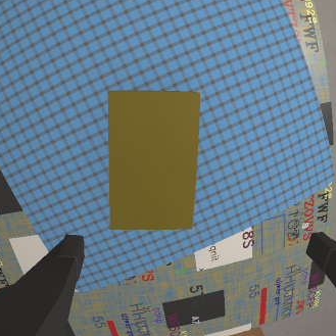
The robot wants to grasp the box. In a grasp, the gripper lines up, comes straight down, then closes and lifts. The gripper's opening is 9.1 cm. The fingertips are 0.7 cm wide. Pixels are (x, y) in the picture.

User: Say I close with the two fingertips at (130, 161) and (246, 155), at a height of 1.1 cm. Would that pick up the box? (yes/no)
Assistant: no
